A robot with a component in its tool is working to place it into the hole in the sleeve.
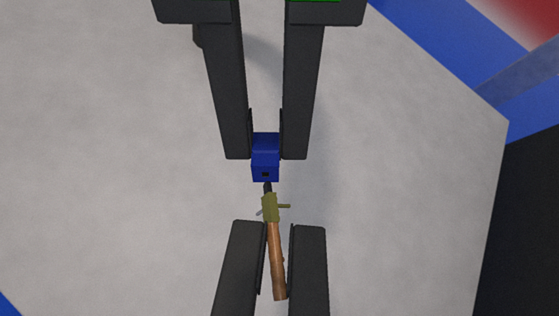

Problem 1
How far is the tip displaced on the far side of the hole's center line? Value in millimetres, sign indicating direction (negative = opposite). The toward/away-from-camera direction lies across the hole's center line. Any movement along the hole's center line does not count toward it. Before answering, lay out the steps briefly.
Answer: Tip at (266, 182), hole at (265, 174)
Gap along the axis ≈ 4.9 mm
Pushed straight in, it lands at (267, 173)
Its miss has a component of 1.2 px towards the camera
Scale that way ≈ 1.08 px/mm
Offset = 1.2 / 1.08 = 1.1 mm
Final answer: -1.1

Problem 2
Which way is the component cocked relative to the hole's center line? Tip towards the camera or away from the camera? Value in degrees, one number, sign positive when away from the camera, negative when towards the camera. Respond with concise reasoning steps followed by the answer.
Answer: If it were straight, the component would be seen about 59° from end-on
It's seen about 68° from end-on
Its back end leans 68 - 59 = 9° away from the camera, so its tip points towards the camera
Final answer: -9

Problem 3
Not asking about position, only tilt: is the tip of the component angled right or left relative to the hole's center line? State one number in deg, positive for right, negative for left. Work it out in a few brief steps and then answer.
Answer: Tip at (266, 182)
30 mm back along its center line: (274, 247)
If it were straight, that would be at (264, 245)
The difference has a component of 10.3 px right
At about 2.41 px/mm, that's 10.3 / 2.41 = 4.3 mm
Its back end leans asin(4.3 / 30) = 8° that way, so its tip points left
Final answer: -8

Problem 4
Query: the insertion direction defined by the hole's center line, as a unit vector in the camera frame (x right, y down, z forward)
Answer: [0.00, -0.80, 0.60]

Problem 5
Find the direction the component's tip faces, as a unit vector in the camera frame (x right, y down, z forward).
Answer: [-0.14, -0.87, 0.47]

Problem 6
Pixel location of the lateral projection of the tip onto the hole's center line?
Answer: (265, 183)
